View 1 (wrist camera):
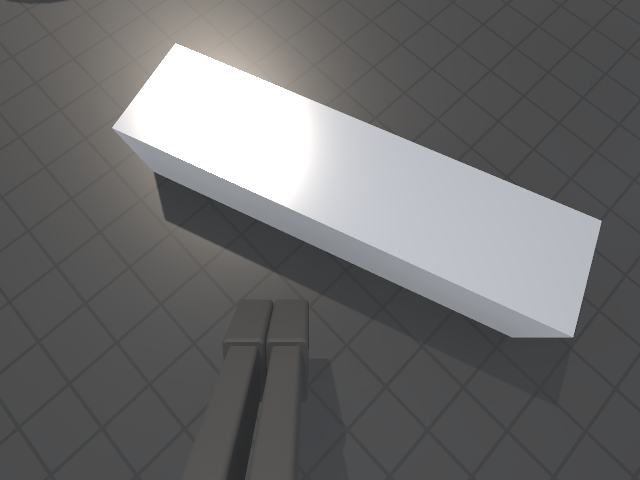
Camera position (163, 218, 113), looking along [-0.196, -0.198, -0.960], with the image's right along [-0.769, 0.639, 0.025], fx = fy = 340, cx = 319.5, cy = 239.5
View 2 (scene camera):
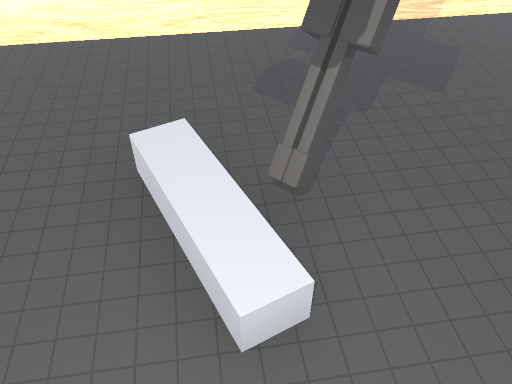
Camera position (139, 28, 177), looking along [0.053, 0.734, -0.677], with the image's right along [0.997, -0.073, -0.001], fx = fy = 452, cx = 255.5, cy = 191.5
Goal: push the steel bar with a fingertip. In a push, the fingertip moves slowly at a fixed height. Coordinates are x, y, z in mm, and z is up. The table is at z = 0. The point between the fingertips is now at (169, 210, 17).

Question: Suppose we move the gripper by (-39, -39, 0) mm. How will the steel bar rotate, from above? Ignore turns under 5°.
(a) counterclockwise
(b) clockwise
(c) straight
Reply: b

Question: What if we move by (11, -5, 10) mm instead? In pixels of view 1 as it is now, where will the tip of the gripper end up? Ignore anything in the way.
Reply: (221, 338)
